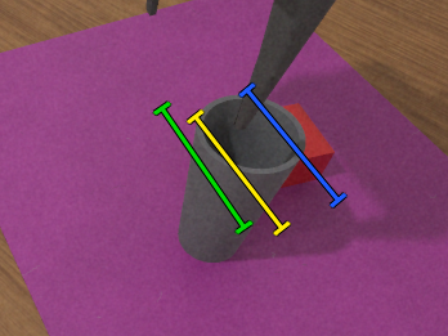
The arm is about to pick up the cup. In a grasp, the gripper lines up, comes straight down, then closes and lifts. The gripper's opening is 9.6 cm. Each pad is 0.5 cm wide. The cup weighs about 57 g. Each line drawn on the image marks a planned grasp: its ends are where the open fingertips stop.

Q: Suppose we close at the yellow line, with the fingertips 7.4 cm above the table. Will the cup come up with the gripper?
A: Yes.
